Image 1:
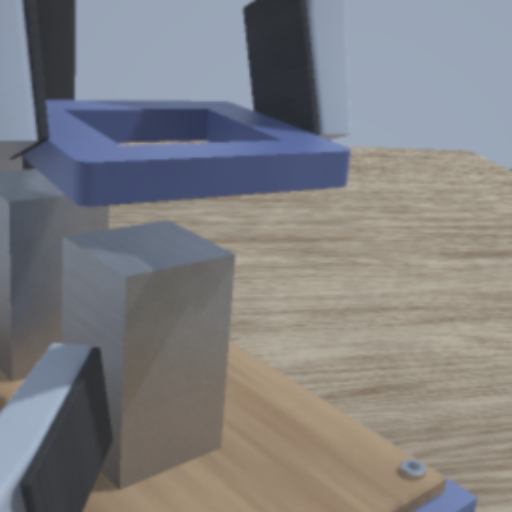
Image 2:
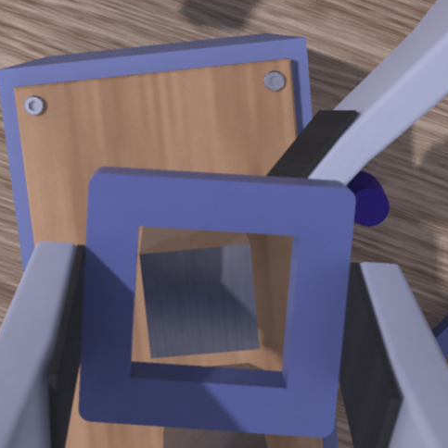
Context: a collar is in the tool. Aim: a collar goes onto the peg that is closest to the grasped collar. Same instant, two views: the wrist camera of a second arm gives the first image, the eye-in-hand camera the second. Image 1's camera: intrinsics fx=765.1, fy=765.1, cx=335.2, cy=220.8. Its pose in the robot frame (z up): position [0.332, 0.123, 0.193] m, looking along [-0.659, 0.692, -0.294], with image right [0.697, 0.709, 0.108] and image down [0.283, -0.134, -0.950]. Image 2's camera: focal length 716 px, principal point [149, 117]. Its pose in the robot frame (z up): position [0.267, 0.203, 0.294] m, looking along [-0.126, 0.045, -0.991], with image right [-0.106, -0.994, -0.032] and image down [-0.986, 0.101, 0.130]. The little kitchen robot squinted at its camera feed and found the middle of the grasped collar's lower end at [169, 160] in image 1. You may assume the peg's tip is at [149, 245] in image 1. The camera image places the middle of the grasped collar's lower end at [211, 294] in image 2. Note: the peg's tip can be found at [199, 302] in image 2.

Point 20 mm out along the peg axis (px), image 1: [152, 149]
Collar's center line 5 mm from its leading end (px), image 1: [170, 134]
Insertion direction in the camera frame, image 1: [-0.11, 0.95, 0.29]
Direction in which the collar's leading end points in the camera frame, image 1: [-0.11, 0.95, 0.29]
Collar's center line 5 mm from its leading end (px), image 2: [212, 304]
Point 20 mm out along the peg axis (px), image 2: [203, 340]
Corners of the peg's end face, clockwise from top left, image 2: [139, 254], [250, 243], [259, 349], [150, 358]
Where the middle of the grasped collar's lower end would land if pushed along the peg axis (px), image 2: [206, 260]
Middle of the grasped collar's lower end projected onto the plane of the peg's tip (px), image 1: [164, 262]
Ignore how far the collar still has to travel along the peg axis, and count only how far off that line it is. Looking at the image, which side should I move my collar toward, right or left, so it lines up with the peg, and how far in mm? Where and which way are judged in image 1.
Left, 3.1 mm
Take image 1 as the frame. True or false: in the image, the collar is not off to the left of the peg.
True
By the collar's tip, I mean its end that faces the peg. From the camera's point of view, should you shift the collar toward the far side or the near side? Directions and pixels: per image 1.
The far side
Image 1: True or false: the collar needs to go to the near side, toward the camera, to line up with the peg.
False
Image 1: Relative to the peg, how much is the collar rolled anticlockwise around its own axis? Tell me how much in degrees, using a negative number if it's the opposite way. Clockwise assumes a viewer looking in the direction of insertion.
-9.3
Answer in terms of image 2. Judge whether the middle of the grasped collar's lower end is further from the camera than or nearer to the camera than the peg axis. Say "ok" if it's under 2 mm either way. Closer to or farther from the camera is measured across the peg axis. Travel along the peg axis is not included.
Nearer
